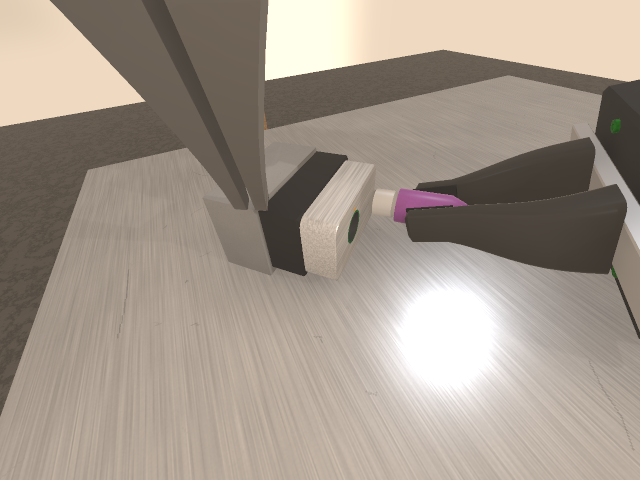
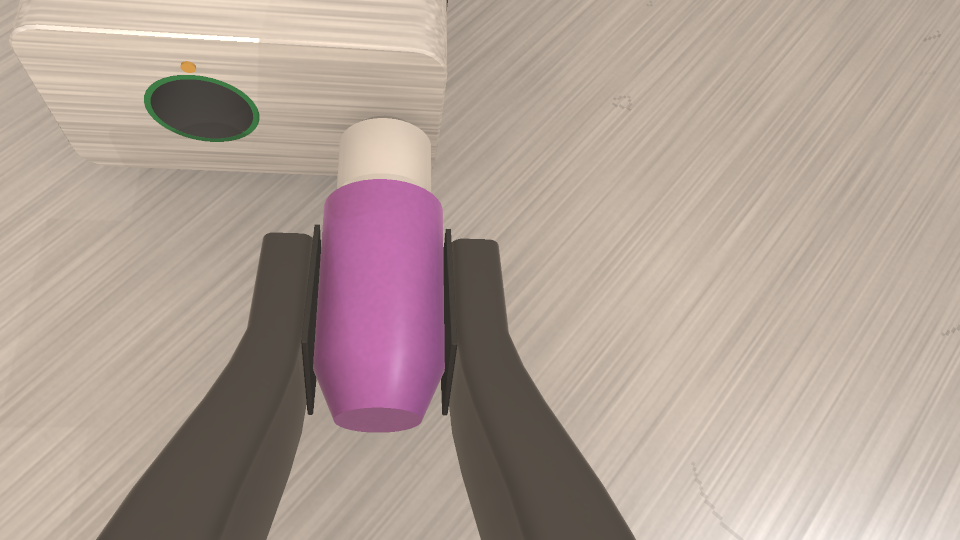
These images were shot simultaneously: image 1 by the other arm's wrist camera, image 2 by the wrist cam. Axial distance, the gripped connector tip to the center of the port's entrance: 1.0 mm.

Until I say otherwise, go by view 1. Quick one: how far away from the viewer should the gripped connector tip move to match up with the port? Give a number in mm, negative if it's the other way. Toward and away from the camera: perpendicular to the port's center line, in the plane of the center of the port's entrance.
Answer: -23.3

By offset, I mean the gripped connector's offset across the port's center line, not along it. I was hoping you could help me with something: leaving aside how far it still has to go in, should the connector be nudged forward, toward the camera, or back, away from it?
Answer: forward

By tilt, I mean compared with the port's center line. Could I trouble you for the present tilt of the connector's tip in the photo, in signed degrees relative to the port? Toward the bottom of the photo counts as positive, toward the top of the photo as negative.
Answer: +2°

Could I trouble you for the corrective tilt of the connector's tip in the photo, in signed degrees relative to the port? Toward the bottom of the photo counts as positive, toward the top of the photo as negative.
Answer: -2°

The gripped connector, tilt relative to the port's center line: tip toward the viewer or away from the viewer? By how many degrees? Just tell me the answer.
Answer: 1 degree away

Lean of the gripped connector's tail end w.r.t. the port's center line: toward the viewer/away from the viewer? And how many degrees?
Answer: 1 degree toward
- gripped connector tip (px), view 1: (371, 200)
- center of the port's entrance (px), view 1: (353, 226)
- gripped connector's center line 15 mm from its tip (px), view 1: (399, 205)
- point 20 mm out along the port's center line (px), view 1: (396, 236)
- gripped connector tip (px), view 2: (385, 135)
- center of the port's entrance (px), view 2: (202, 110)
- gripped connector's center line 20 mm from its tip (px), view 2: (382, 247)
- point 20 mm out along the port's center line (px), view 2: (185, 228)
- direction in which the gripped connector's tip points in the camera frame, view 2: [-0.03, -0.89, 0.46]
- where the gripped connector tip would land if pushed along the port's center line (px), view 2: (386, 130)
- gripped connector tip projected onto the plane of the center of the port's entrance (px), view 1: (370, 200)

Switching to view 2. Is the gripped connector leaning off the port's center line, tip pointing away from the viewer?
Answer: yes

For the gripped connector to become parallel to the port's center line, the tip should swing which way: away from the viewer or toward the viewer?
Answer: toward
